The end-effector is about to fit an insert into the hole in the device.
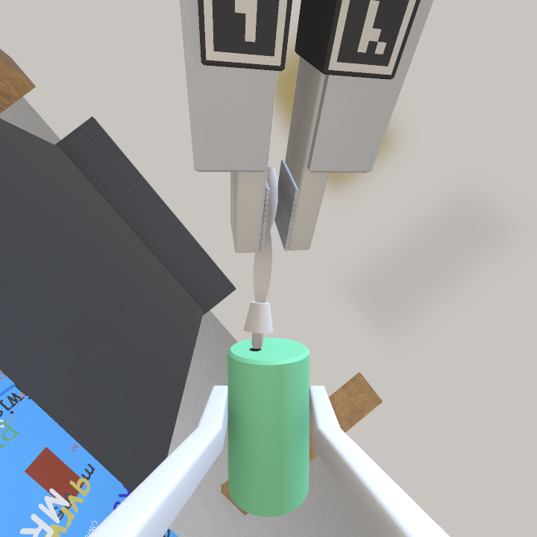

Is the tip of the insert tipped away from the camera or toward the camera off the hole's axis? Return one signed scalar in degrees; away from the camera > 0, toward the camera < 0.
-3
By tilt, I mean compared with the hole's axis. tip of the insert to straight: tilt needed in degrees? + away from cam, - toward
+3°
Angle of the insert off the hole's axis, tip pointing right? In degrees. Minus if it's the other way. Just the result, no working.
-4
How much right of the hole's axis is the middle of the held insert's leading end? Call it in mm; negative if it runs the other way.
0.6
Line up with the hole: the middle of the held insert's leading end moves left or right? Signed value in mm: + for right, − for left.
-0.6
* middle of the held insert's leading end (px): (256, 347)
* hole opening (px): (255, 349)
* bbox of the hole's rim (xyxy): [249, 347, 261, 351]
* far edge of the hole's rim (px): (255, 347)
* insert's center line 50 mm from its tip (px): (266, 210)
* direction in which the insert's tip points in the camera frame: [-0.07, 1.00, -0.03]
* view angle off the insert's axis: 76°
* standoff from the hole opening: 0.9 mm
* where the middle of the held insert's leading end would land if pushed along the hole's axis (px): (256, 350)
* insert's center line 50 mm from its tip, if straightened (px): (256, 208)
